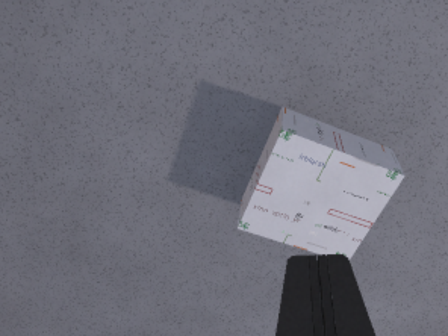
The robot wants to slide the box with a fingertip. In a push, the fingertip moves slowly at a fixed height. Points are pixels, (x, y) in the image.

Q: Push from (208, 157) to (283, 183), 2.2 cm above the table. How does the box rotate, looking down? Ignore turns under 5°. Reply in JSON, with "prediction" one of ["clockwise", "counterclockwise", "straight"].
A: {"prediction": "straight"}
